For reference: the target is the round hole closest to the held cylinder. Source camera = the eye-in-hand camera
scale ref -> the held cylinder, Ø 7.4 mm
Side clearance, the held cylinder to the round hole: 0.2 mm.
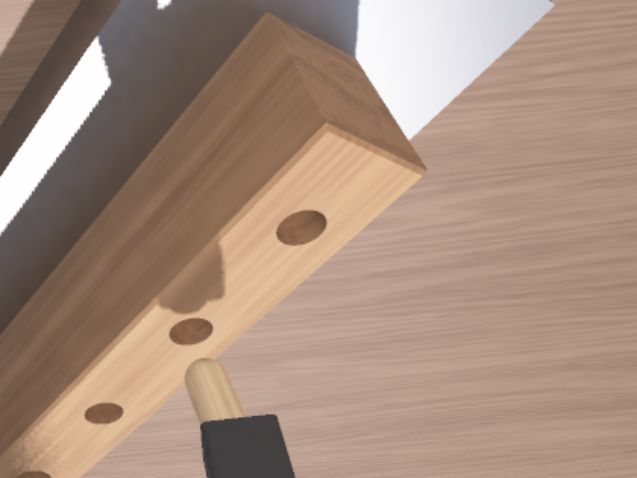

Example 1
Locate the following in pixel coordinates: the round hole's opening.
(191, 331)
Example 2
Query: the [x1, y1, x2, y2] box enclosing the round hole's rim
[169, 317, 213, 345]
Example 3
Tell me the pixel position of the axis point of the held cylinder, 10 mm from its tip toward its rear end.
(219, 412)
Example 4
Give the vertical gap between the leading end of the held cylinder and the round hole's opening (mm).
7.7 mm
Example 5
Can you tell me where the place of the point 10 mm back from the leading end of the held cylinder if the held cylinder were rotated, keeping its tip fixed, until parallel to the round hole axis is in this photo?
(213, 412)
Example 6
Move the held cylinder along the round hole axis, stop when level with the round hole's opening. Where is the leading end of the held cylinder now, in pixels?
(190, 327)
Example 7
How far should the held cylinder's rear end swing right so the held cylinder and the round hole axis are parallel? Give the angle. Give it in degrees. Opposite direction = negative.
-6
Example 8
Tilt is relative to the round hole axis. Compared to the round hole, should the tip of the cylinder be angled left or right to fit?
Right.
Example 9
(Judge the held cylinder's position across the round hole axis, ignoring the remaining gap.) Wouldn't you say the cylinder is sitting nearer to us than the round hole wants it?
Yes
